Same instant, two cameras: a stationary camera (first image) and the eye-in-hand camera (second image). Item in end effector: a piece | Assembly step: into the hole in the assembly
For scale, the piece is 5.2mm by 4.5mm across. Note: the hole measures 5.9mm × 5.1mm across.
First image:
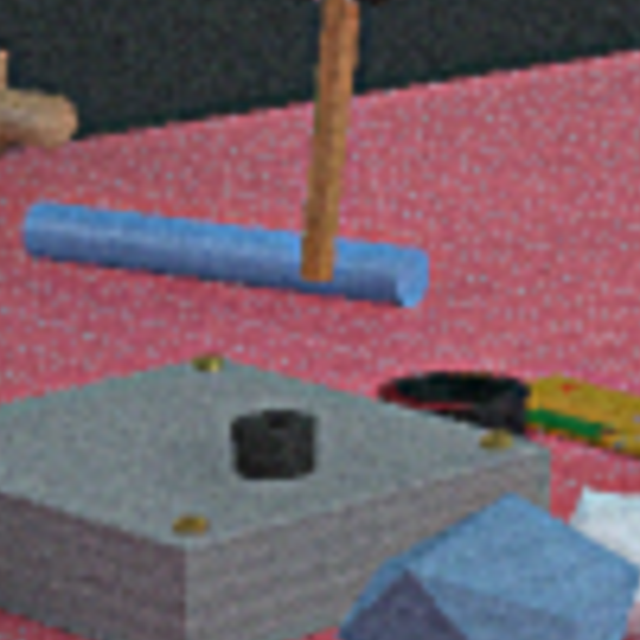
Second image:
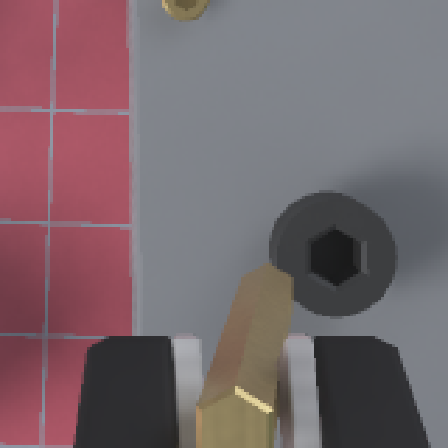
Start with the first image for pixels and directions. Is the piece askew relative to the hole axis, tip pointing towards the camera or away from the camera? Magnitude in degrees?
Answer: away, 7°
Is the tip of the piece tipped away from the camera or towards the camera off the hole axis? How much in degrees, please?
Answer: away, 7°
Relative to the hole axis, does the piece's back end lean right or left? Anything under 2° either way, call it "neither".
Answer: right
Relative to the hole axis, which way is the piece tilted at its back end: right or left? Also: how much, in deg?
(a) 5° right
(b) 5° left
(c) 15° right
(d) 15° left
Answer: a
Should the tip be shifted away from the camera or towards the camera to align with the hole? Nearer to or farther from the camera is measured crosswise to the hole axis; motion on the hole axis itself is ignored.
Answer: away
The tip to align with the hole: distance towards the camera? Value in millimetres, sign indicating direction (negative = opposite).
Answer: -7.6
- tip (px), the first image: (315, 277)
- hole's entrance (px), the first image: (274, 421)
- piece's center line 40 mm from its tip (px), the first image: (340, 13)
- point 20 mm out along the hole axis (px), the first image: (273, 289)
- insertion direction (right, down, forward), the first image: [-0.03, 0.99, 0.15]
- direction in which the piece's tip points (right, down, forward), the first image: [-0.14, 0.96, 0.24]
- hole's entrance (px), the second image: (336, 258)
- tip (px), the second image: (267, 291)
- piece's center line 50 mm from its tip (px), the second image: (238, 413)
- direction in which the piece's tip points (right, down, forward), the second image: [0.19, -0.04, 0.98]
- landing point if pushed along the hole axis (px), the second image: (241, 256)
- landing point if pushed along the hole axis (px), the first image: (316, 434)
